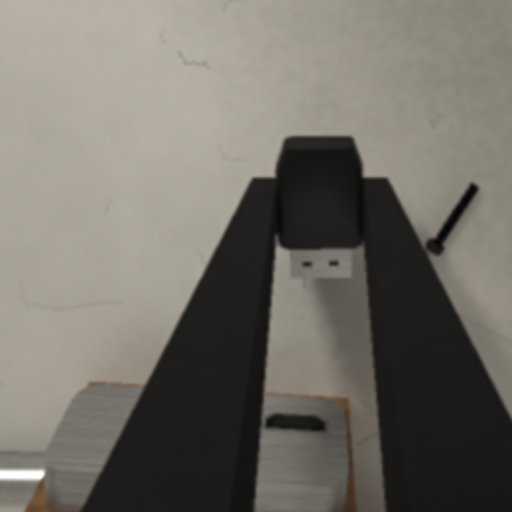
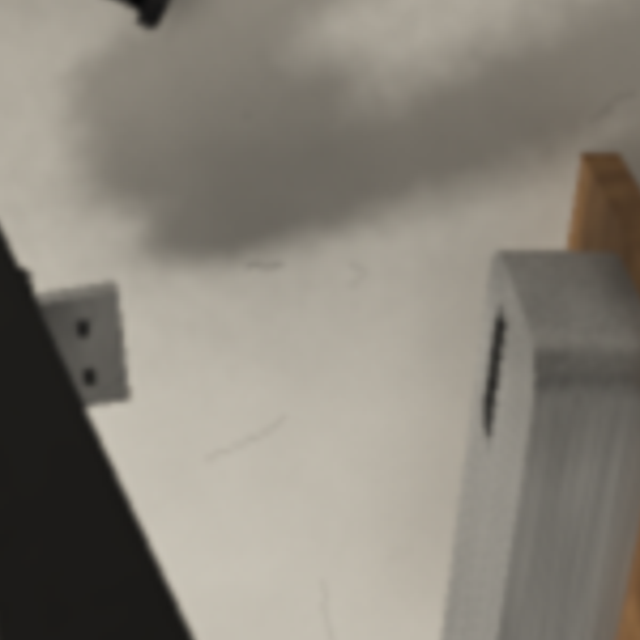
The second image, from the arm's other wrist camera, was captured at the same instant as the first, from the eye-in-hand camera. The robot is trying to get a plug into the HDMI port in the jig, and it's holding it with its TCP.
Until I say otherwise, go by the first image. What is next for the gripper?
Swing the plug's back end 5° to the right and 11° further from the camera, pivoting on its tip. Move the plug 3.2 mm to the left and 0.5 mm nearer to the camera. Then slide it straight in.
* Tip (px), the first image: [320, 272]
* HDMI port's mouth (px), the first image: [295, 422]
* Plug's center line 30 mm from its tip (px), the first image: [319, 160]
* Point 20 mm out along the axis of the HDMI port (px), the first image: [301, 348]
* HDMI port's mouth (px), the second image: [493, 372]
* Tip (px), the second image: [122, 337]
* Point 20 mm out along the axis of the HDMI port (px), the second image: [302, 368]
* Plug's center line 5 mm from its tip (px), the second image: [77, 344]
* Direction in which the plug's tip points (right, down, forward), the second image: [0.99, -0.15, -0.07]
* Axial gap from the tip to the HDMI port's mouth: 39.7 mm
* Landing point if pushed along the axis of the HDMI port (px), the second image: [496, 344]
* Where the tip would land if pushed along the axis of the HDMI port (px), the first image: [308, 421]

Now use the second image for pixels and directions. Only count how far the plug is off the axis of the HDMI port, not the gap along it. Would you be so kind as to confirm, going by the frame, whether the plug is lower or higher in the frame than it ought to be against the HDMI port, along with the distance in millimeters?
Higher, 3.0 mm

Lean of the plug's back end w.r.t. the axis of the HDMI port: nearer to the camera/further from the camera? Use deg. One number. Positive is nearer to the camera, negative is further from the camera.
7

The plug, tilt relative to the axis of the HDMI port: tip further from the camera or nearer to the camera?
Further

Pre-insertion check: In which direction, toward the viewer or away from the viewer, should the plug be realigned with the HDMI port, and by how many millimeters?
Away from the viewer, 1.2 mm

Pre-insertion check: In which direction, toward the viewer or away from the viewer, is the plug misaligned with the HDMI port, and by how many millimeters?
Toward the viewer, 1.2 mm
